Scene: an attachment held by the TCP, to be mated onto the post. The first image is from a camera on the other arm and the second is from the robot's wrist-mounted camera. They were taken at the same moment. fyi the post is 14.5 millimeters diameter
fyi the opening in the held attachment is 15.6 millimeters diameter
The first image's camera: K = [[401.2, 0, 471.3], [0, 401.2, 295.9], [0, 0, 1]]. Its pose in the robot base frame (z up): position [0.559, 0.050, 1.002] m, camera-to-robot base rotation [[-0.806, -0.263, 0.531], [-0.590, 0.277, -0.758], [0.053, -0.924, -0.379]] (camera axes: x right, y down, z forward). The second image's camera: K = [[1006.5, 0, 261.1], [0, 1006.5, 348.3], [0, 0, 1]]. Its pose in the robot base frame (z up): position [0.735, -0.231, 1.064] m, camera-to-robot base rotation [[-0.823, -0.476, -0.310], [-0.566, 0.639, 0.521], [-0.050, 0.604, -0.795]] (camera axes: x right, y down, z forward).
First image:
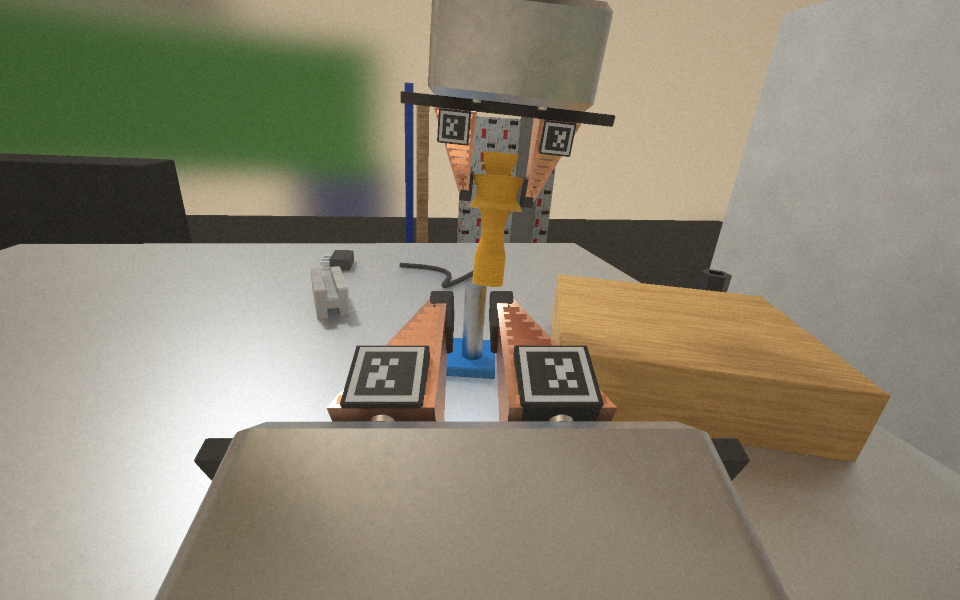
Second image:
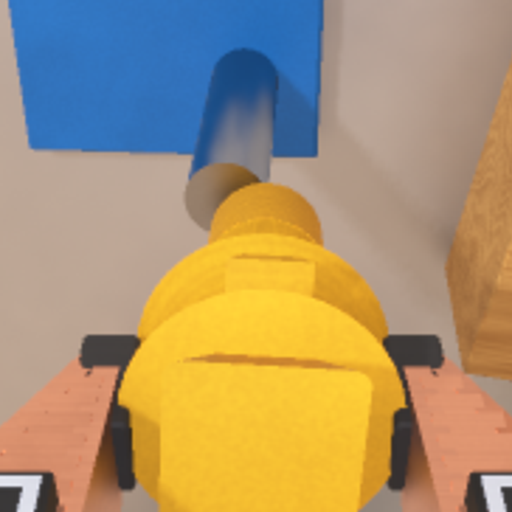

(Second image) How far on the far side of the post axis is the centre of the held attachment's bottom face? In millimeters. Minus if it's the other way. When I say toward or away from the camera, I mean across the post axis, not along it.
5
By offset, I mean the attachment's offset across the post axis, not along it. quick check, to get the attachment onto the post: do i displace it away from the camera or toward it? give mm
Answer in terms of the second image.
toward the camera, 5 mm
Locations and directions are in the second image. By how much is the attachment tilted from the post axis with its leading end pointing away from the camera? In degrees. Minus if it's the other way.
11.9
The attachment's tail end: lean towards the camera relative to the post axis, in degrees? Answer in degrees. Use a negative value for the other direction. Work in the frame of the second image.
11.9
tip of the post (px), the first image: (476, 284)
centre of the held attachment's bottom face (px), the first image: (487, 284)
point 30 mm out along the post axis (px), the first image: (478, 239)
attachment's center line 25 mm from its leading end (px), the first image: (491, 244)
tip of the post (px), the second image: (225, 200)
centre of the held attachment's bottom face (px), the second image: (266, 236)
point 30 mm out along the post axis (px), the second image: (209, 297)
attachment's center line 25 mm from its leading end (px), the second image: (264, 291)
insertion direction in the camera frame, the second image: [0.05, -0.60, 0.80]
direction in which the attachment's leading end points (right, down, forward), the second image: [0.01, -0.43, 0.90]
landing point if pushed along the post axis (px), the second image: (266, 228)
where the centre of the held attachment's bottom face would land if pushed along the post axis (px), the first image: (487, 288)
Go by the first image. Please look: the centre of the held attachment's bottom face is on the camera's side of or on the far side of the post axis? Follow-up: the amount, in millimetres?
5 mm to the camera's side
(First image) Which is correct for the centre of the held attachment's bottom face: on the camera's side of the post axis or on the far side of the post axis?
camera's side
